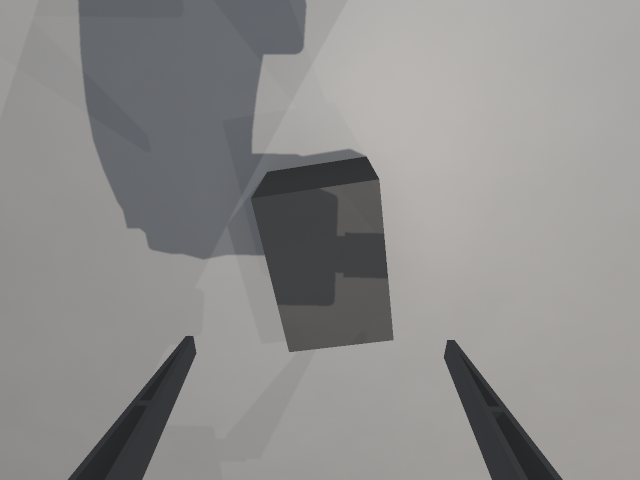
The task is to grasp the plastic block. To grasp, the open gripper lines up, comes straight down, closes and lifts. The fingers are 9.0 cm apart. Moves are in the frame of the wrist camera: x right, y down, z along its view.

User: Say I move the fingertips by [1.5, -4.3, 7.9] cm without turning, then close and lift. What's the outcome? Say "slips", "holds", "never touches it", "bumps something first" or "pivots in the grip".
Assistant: holds

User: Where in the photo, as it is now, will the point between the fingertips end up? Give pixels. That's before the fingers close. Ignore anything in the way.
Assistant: [344, 232]

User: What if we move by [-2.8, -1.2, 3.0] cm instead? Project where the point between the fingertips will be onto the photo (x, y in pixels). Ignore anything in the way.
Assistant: [257, 299]

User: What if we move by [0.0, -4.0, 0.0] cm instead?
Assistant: [319, 236]
